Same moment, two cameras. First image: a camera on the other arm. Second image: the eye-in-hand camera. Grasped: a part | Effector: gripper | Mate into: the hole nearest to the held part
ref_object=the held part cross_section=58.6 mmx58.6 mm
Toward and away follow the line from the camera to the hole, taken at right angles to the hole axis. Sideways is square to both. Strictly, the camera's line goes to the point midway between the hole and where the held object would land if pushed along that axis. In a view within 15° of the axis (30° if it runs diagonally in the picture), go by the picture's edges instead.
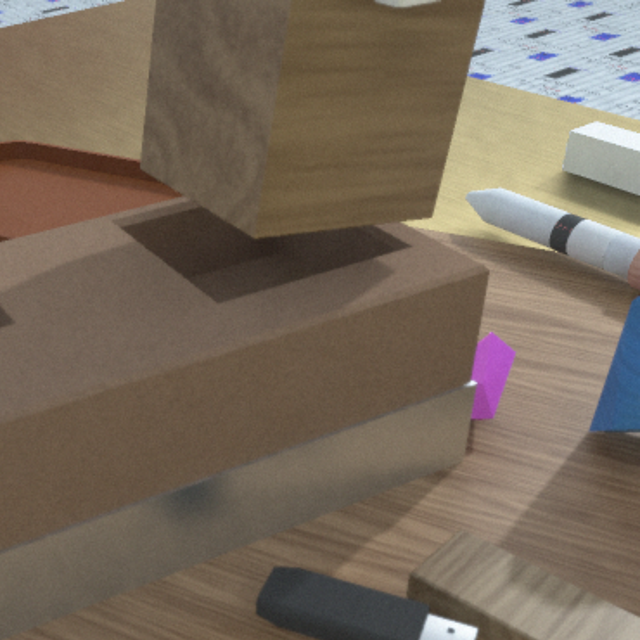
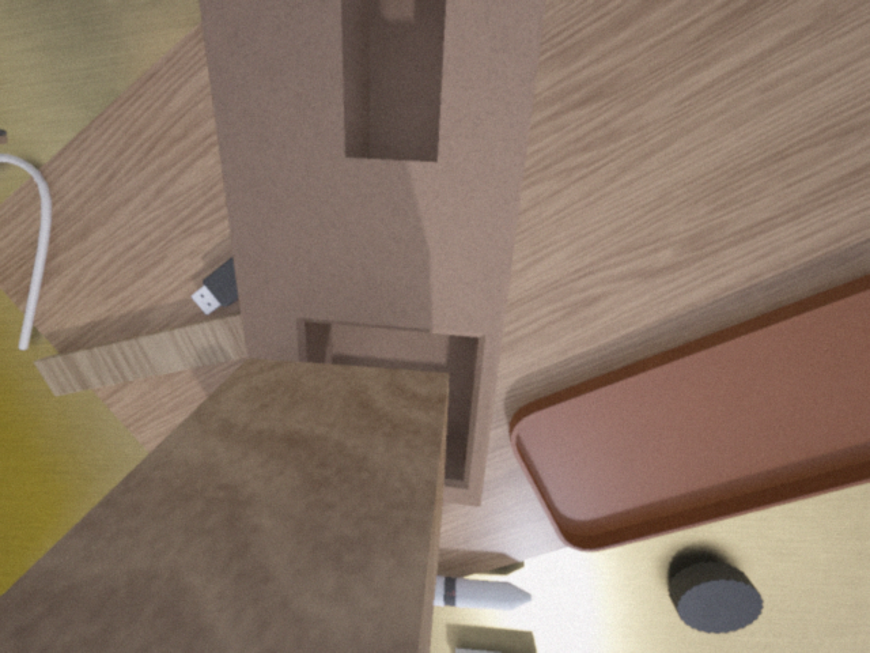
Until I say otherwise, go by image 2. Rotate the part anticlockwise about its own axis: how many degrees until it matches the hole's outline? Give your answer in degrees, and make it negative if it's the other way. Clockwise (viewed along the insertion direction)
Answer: -1
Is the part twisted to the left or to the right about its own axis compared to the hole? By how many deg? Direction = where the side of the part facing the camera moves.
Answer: 1° left
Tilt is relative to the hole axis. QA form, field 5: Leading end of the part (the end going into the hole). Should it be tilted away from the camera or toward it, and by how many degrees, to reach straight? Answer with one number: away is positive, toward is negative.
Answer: 8°
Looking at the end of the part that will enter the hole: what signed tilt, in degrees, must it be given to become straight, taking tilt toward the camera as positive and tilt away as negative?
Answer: -8°
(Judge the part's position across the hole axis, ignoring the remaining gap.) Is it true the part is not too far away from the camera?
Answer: No
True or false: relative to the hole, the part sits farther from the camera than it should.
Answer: True
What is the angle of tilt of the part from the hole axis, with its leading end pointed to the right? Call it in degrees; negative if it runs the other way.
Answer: -4
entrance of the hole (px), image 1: (254, 232)
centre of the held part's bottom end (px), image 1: (281, 193)
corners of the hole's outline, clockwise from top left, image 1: (119, 221), (282, 179), (402, 245), (220, 298)
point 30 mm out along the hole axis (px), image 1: (257, 132)
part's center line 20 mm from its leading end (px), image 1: (293, 121)
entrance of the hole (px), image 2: (387, 409)
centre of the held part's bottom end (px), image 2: (355, 439)
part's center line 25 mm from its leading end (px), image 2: (327, 511)
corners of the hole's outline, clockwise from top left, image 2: (301, 323), (479, 339), (463, 484), (312, 466)
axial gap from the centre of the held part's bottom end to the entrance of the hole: 13.8 mm
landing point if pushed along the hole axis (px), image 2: (367, 415)
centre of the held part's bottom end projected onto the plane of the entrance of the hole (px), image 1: (279, 238)
